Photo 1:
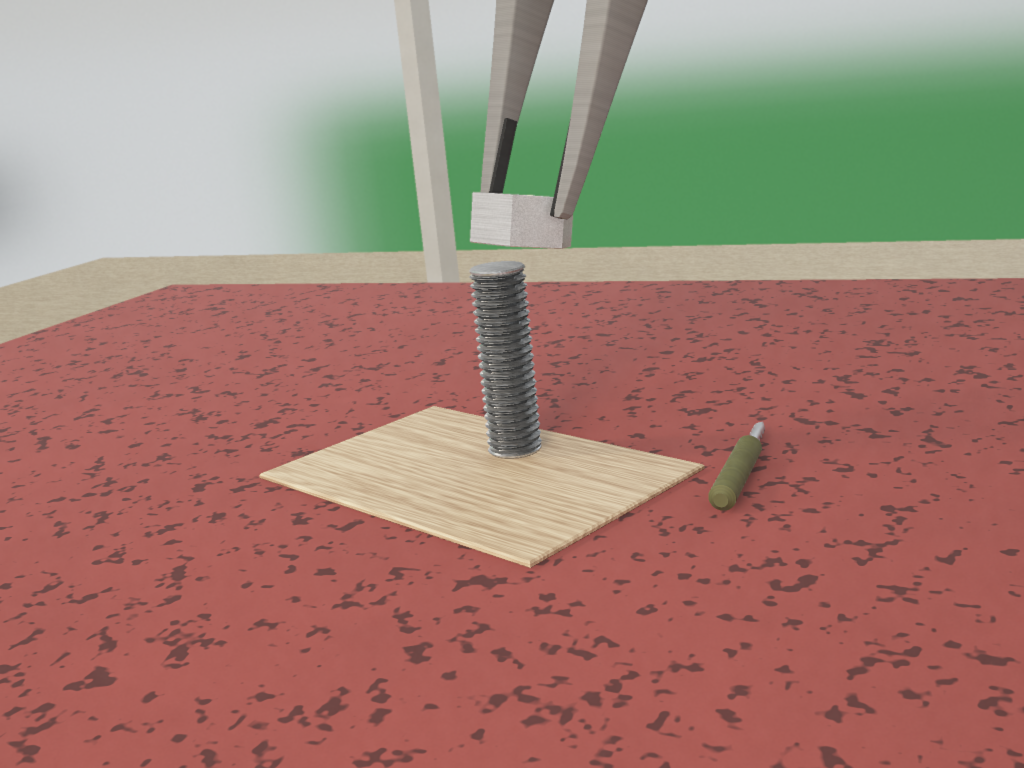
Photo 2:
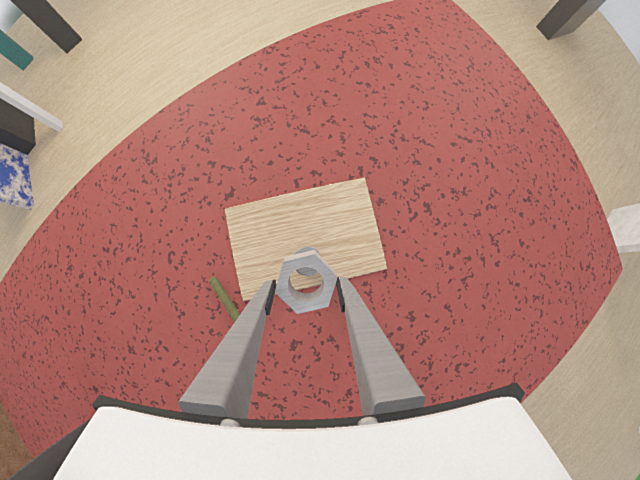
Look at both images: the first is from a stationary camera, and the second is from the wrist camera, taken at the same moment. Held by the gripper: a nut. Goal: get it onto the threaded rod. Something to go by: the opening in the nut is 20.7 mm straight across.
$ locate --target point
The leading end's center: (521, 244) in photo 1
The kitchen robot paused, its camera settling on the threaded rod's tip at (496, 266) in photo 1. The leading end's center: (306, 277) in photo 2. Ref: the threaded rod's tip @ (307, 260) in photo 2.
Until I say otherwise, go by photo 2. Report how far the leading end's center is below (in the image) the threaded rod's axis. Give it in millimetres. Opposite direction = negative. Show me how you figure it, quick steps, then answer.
Leading end at (306, 277), threaded rod at (307, 260)
Gap along the axis ≈ 5.7 mm
Pushed straight on, it lands at (306, 277)
Its miss has a component of 16.4 px down in the image
Scale that way ≈ 1.54 px/mm
Offset = 16.4 / 1.54 = 10.6 mm
Answer: 10.6
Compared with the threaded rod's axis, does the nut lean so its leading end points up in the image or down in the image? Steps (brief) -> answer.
Leading end at (306, 277)
10 mm back along its center line: (306, 281)
If it were straight, that would be at (305, 278)
The difference has a component of 3.3 px down in the image
At about 1.68 px/mm, that's 3.3 / 1.68 = 2.0 mm
Its tail end leans asin(2.0 / 10) = 12° that way, so its leading end points up in the image
Answer: Up
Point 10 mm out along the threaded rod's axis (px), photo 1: (493, 237)
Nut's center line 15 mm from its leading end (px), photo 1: (523, 201)
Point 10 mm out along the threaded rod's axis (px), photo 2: (306, 260)
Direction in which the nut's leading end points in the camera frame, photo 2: [-0.03, -0.11, 0.99]
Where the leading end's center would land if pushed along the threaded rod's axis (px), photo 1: (522, 260)
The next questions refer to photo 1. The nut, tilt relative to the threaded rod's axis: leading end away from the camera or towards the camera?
Towards
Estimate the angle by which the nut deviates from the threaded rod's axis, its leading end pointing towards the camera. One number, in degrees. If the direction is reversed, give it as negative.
7
